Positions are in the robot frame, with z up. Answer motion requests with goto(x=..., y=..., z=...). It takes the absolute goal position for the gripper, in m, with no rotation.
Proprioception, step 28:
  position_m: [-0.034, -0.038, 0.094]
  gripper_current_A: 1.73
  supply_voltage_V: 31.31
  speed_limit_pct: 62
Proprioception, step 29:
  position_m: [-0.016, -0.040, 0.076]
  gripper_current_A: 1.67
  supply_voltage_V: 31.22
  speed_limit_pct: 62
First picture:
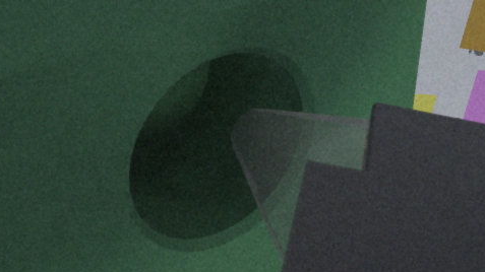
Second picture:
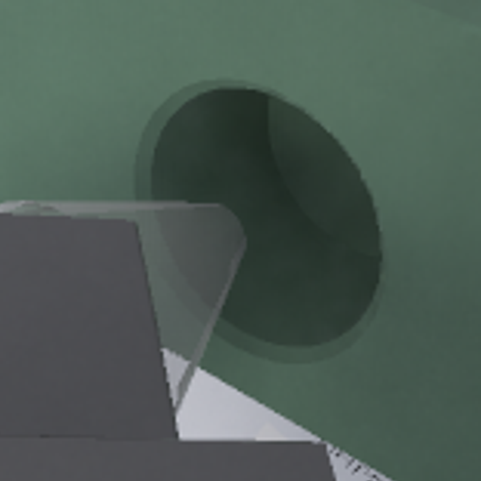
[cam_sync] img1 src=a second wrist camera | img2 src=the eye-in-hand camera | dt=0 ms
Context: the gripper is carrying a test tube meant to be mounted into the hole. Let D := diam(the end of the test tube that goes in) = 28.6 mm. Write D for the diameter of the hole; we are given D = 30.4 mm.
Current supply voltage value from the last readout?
31.22 V

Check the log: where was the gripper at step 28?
[-0.034, -0.038, 0.094]
